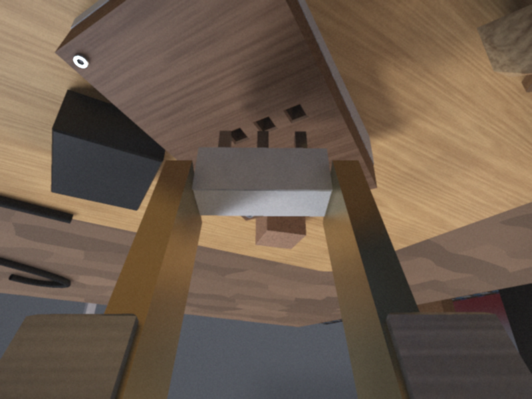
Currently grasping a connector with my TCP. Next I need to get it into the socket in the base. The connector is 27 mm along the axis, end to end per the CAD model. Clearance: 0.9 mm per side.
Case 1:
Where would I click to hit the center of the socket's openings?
(265,125)
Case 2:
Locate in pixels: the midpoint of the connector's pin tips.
(263,135)
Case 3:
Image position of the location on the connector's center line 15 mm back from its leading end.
(262,170)
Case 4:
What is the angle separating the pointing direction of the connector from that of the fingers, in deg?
15.6
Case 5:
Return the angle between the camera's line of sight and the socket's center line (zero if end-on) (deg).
43.2
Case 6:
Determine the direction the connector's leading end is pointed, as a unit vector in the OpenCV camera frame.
[0.00, -0.82, 0.57]
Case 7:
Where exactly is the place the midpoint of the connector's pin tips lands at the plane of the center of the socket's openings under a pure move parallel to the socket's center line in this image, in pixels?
(265,112)
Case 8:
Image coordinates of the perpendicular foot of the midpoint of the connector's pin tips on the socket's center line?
(263,148)
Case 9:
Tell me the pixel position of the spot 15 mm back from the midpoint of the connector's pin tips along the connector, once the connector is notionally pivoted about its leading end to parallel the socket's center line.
(259,170)
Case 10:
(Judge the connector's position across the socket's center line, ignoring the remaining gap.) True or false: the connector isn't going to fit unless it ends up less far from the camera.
False
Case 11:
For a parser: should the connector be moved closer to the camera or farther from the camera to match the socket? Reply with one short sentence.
It should be moved farther from the camera.
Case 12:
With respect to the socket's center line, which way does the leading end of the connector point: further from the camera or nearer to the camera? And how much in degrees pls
0.6° further
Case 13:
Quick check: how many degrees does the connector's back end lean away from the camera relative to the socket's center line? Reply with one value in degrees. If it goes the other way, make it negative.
-0.6
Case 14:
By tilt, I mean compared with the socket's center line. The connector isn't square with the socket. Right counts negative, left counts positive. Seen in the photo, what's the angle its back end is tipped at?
-3.2°
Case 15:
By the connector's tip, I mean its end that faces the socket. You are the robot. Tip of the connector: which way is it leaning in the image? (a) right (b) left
b
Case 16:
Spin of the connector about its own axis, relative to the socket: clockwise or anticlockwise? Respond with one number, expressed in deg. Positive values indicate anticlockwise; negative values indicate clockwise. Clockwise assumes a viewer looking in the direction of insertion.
-30.4
